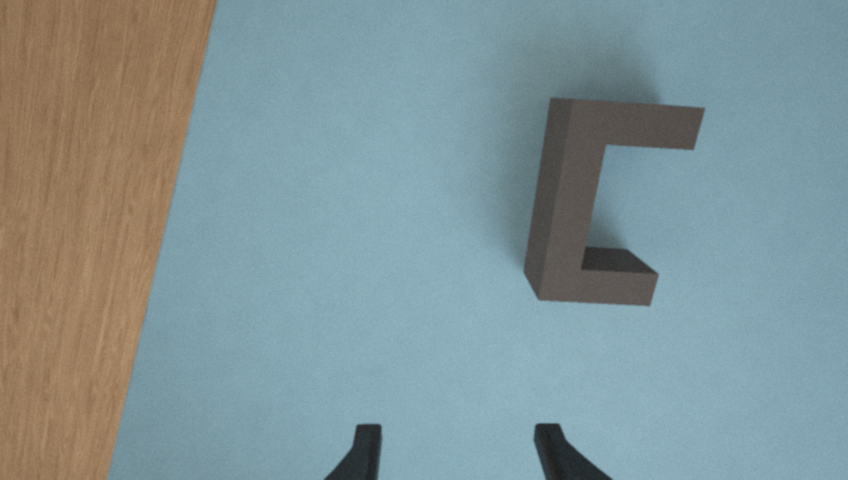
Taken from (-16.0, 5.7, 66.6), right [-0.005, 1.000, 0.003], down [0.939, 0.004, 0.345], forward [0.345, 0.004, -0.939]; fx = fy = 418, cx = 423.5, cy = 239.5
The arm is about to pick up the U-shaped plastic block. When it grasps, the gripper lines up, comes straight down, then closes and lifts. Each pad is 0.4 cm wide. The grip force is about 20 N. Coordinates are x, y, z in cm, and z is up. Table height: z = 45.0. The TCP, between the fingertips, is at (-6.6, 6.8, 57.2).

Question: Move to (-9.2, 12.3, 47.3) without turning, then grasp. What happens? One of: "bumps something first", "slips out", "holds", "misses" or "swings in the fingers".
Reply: holds

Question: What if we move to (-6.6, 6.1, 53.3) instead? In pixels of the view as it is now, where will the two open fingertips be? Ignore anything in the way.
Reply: (372, 352) and (488, 351)

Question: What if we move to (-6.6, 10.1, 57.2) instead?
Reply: (496, 432) and (647, 431)
